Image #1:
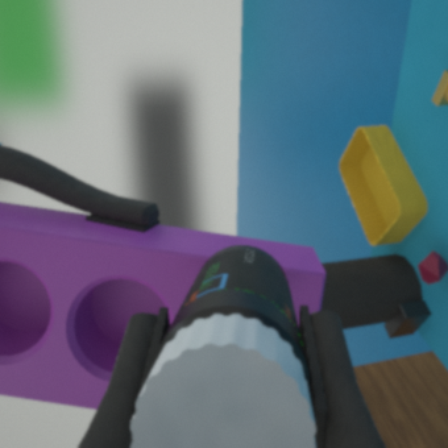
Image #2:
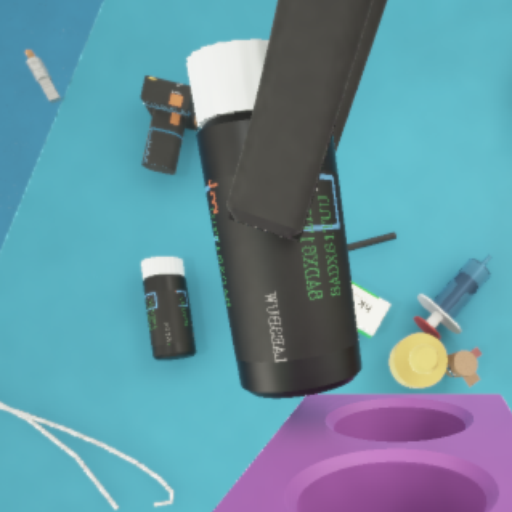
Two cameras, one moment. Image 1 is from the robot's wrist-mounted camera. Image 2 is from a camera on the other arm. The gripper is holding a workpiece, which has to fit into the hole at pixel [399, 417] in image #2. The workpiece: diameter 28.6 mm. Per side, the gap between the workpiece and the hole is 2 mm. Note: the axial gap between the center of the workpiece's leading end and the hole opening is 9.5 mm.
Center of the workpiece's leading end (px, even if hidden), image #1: (242, 290)
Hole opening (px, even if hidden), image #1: (242, 347)
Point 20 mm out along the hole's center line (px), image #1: (241, 385)
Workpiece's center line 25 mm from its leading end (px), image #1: (238, 321)
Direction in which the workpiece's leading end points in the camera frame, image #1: [0.06, 0.06, 1.00]
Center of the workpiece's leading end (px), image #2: (303, 382)
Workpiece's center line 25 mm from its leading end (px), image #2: (288, 277)
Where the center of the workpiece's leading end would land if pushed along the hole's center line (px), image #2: (305, 420)
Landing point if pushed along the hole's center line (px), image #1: (242, 278)

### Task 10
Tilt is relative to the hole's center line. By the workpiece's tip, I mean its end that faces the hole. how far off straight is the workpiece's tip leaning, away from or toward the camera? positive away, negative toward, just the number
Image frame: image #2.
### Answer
+2°

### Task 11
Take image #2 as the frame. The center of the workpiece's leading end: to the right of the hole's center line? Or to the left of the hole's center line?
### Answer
Left

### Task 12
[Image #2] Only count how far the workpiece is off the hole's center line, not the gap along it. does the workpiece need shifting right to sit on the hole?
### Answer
yes

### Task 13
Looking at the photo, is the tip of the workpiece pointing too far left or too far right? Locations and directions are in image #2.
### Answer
It's pointing too far right.
